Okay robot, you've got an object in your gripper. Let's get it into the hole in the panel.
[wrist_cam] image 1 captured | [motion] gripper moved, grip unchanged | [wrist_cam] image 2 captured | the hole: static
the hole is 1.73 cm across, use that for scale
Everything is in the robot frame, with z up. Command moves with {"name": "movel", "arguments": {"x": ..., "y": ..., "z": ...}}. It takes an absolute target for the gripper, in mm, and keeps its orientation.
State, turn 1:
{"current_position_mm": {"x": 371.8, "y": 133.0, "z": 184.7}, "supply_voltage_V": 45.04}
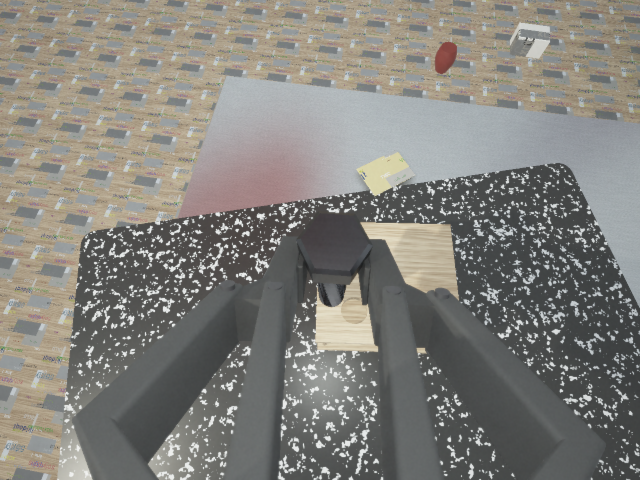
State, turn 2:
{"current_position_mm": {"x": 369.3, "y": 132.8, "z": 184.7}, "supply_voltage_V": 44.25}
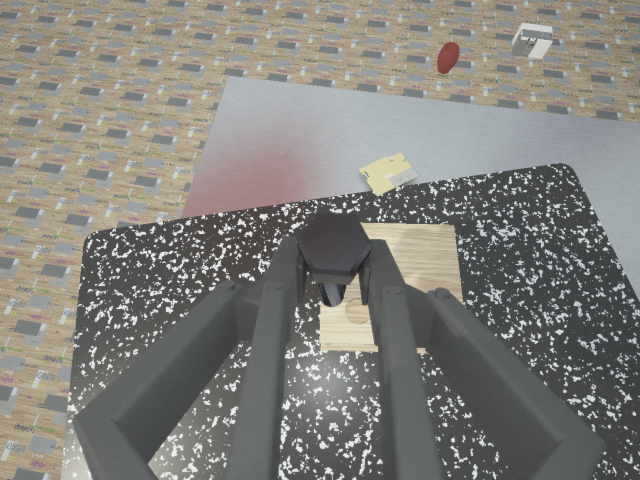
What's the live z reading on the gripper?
184.7
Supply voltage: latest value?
44.25 V
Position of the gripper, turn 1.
{"x": 371.8, "y": 133.0, "z": 184.7}
